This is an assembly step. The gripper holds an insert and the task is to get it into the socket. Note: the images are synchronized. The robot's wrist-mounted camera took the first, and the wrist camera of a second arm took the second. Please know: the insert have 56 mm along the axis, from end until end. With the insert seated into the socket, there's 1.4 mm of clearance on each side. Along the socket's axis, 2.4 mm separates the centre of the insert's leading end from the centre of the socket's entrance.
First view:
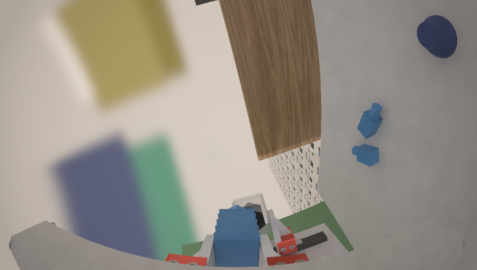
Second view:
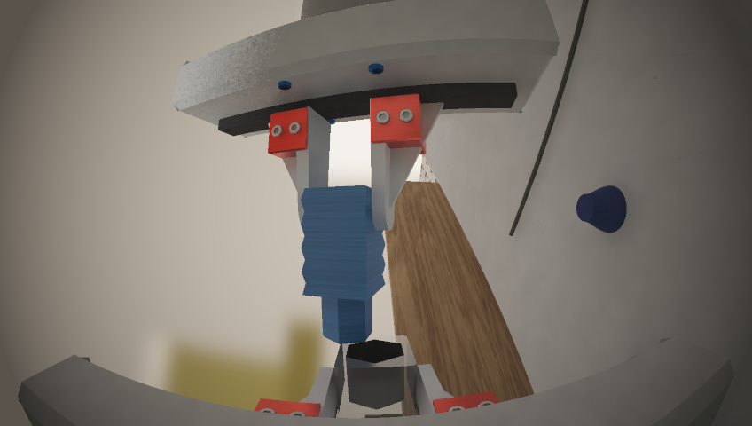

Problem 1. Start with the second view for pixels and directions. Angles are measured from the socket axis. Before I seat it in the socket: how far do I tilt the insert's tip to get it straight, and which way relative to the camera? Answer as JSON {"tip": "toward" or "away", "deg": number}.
{"tip": "toward", "deg": 2}
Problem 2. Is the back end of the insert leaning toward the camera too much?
Yes
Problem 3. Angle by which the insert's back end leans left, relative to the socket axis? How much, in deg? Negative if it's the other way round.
-1
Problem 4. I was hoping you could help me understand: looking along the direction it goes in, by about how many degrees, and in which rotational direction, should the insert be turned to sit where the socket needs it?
15° counterclockwise
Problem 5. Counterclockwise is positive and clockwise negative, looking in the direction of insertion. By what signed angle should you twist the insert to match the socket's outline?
+15°
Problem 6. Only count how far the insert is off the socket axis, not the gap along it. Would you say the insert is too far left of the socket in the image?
Yes
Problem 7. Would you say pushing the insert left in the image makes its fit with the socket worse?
Yes
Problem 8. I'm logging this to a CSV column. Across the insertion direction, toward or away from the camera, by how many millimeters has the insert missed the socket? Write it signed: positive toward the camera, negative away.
-10.9
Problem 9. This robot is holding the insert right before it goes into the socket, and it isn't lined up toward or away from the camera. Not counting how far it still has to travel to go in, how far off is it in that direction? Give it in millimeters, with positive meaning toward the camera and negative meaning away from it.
-10.9 mm
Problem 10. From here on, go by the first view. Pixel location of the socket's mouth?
[252, 221]
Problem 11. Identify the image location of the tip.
[236, 215]
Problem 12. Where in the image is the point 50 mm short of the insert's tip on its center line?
[236, 251]
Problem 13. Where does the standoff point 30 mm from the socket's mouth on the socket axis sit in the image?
[254, 240]
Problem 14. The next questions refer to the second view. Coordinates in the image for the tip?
[348, 335]
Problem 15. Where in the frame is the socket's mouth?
[374, 350]
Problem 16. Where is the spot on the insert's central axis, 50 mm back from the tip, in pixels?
[346, 207]
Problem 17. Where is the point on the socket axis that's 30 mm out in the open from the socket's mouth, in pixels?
[372, 268]
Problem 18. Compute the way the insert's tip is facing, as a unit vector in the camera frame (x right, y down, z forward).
[0.01, 1.00, -0.04]
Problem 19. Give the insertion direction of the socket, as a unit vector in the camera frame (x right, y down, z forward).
[0.03, 1.00, -0.08]
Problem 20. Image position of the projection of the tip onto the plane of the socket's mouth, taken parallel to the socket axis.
[348, 340]
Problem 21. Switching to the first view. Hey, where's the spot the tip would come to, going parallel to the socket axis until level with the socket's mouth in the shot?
[236, 213]
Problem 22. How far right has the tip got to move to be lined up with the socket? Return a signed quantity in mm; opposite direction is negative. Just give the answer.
12.4
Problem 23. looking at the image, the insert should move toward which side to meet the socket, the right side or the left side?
the right side
